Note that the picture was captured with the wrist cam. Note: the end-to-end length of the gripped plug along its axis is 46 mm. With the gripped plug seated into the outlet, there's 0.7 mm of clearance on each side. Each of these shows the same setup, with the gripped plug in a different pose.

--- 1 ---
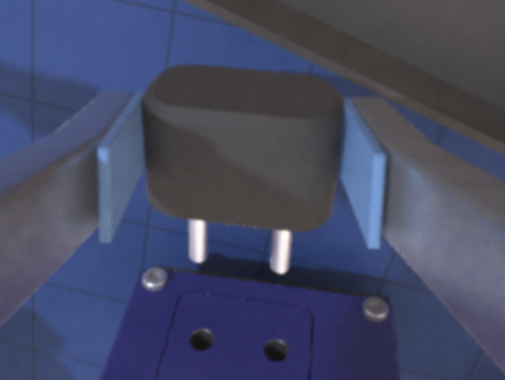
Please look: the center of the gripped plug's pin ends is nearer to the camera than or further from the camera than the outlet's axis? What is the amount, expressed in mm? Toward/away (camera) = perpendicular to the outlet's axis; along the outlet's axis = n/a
0 mm
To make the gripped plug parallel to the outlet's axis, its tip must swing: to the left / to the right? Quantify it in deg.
0 degrees
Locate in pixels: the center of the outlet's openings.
(238, 345)
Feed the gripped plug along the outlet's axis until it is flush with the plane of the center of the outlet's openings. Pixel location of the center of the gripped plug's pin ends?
(236, 344)
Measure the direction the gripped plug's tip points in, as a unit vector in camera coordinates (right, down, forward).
[-0.02, 0.89, 0.46]

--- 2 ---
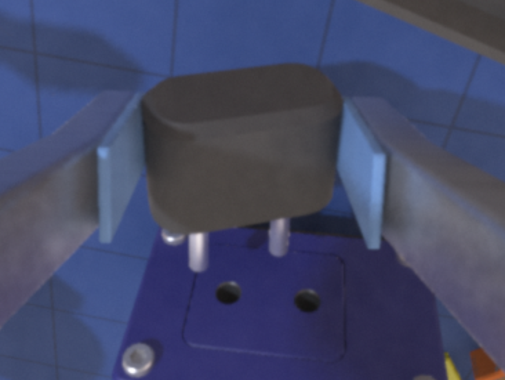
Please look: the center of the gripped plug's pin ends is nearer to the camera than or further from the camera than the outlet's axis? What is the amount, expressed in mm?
2 mm further
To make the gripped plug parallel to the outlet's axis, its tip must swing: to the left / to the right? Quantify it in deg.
2 degrees right
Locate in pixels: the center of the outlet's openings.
(267, 296)
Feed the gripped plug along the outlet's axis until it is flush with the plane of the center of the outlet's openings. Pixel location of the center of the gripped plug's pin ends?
(240, 289)
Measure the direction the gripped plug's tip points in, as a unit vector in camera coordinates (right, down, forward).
[-0.02, 0.87, 0.49]

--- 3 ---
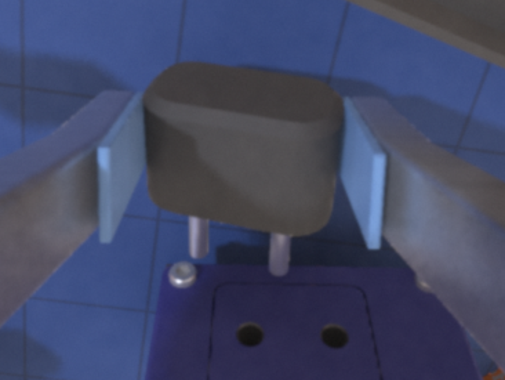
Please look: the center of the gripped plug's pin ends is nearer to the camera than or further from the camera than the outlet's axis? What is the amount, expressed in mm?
10 mm further
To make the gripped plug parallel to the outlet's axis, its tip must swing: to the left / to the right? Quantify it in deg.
1 degree right
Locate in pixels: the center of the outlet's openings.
(292, 335)
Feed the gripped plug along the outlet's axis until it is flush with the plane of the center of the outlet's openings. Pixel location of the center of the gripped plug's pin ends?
(237, 297)
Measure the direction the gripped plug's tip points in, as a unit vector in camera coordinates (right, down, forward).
[-0.03, 0.88, 0.47]

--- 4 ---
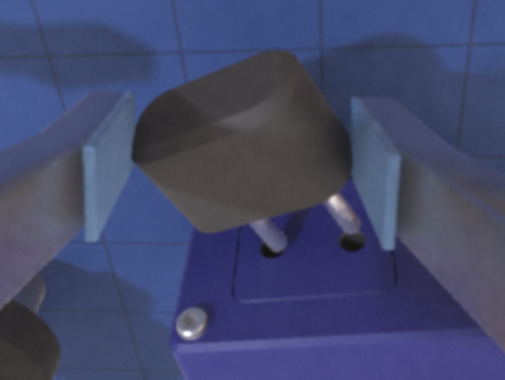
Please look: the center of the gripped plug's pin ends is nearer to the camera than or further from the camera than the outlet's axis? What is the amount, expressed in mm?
2 mm nearer
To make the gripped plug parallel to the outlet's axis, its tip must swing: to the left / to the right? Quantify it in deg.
19 degrees left
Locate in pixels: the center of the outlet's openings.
(312, 244)
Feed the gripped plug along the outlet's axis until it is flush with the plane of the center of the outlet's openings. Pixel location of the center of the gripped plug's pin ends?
(318, 248)
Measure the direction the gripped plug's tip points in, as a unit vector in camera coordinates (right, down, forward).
[0.53, 0.72, 0.46]
